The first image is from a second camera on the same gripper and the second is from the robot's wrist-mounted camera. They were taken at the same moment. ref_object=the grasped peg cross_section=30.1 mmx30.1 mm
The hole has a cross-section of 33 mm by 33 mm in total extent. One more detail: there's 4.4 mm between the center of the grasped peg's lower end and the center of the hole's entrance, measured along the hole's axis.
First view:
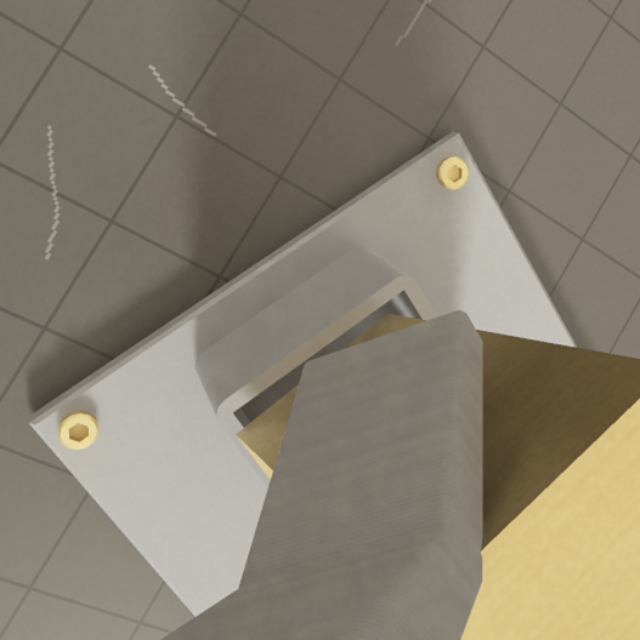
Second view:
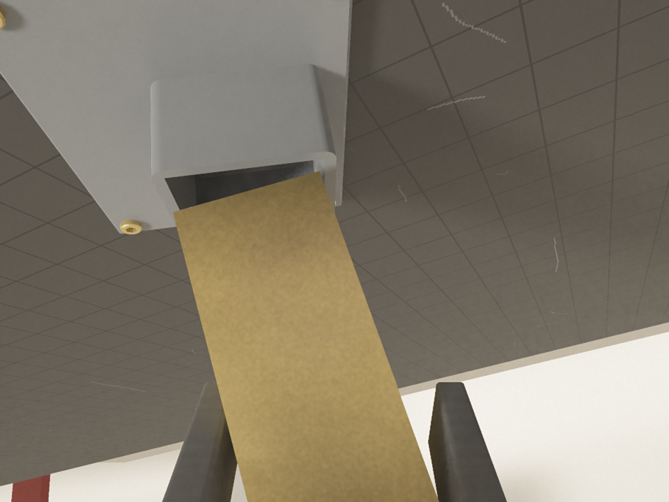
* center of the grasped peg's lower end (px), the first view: (367,444)
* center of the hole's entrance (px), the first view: (372,424)
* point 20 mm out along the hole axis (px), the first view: (414,475)
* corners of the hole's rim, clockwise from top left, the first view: (232,412), (404,289), (494,435), (340,557)
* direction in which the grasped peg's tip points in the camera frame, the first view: [-0.42, 0.05, 0.91]
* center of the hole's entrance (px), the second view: (254,208)
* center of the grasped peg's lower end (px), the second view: (255,220)
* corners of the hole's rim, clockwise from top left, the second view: (164,178), (324,158), (324,232), (198,249)
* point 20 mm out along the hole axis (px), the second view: (263,287)
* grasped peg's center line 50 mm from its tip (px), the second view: (324,443)
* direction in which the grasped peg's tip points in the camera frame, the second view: [-0.32, -0.90, 0.30]
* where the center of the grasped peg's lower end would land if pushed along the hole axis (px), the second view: (253,203)
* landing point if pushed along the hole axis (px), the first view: (359,434)

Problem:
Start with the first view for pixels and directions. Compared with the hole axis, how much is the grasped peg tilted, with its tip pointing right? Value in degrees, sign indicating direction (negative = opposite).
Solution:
-1

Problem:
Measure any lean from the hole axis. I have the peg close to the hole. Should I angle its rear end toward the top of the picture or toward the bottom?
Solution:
Bottom

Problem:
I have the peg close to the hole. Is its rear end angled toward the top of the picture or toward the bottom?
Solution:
Top

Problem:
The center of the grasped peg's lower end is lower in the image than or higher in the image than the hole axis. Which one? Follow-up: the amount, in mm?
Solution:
lower, 1.3 mm

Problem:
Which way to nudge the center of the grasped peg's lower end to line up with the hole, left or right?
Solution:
right

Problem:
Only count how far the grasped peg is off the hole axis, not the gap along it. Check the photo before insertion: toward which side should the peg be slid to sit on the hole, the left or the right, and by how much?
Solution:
The right, 2.2 mm
